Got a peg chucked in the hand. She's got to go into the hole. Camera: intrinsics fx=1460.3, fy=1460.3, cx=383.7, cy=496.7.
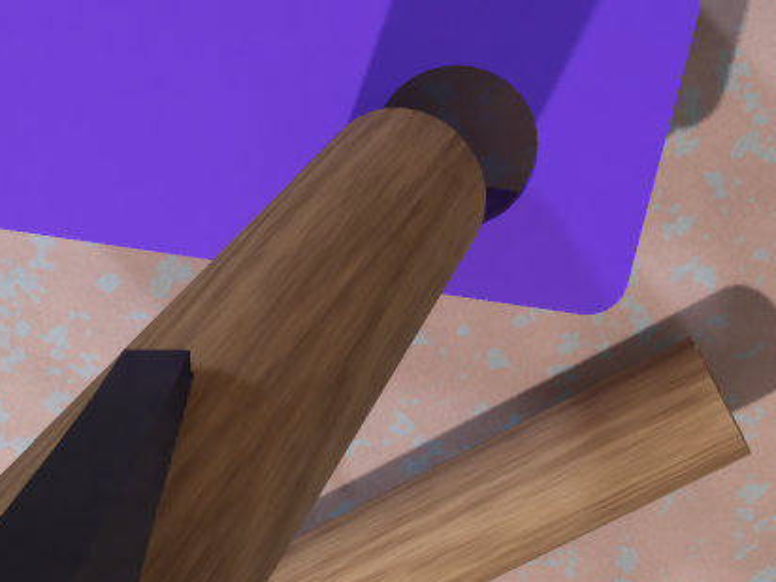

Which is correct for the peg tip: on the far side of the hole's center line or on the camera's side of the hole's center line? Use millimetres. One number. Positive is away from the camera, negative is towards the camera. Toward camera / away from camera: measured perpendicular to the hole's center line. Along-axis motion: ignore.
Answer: 1.8
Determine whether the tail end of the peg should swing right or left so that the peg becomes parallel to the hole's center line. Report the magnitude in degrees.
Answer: Right, 16 deg
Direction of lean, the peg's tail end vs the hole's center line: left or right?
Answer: Left
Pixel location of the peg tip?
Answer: (401, 193)
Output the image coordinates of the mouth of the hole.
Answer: (455, 149)
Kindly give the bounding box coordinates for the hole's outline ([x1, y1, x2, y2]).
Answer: [372, 65, 538, 228]
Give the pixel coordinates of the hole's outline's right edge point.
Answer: (538, 139)
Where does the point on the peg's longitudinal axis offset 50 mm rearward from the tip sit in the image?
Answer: (286, 341)
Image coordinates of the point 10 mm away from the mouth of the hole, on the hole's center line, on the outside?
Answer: (458, 170)
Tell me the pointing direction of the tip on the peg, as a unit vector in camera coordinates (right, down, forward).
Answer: [0.27, -0.50, 0.82]
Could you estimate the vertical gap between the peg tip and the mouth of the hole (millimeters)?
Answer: 11.4 mm
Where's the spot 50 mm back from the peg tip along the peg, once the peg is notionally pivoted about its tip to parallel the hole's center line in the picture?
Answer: (409, 341)
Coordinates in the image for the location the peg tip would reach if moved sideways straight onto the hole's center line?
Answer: (459, 174)
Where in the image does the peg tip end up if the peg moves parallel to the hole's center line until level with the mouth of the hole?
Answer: (400, 167)
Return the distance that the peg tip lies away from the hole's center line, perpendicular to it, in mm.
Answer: 8.4 mm
